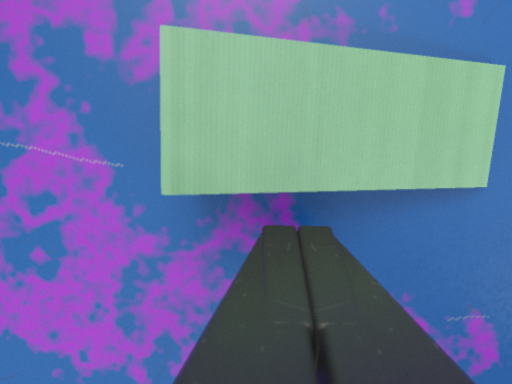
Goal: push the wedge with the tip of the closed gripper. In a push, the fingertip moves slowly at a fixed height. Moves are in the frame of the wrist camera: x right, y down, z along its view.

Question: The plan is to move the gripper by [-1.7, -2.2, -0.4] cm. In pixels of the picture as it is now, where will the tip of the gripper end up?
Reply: [231, 165]

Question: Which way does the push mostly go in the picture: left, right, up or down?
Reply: up

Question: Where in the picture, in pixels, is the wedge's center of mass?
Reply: [302, 120]

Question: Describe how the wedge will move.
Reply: It slides, and turns clockwise by about 15° (seen from above).

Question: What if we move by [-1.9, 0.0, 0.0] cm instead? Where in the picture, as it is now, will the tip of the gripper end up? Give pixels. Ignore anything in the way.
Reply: [225, 247]
